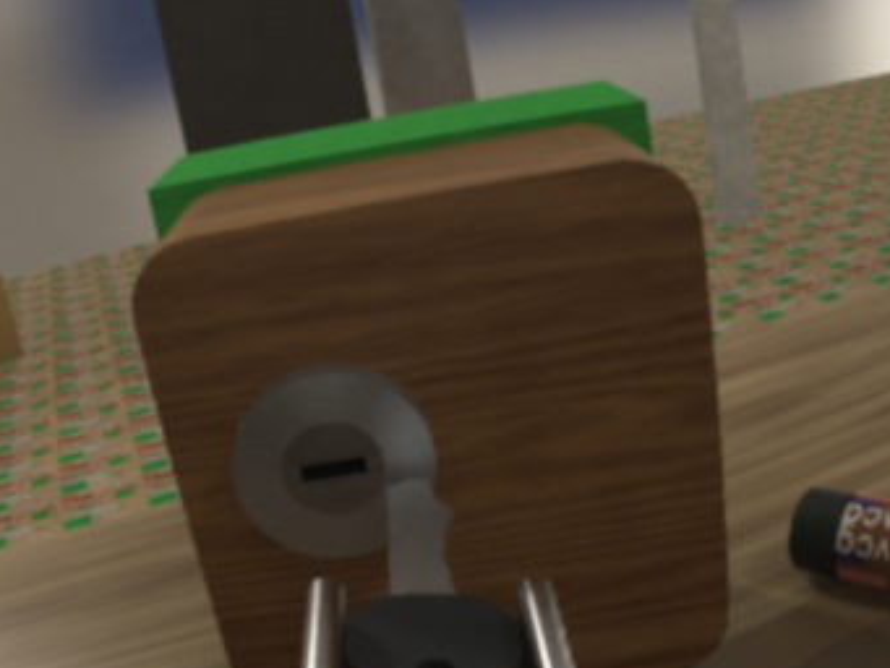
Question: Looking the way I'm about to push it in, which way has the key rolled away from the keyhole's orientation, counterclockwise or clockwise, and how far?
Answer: Clockwise, 11°.
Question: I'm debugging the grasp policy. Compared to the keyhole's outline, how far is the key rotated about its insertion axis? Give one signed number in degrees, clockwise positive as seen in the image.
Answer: 11°
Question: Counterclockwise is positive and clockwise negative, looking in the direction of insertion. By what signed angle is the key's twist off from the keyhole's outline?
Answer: -11°
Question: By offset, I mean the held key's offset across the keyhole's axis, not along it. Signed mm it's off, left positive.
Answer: -11.9 mm
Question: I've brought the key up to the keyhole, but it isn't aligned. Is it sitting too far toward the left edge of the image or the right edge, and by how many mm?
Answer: The right edge, 11.9 mm
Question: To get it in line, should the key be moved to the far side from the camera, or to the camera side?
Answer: To the camera side, 1.8 mm.
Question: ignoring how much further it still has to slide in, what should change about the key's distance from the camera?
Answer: make it closer
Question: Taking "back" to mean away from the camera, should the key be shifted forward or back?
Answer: forward
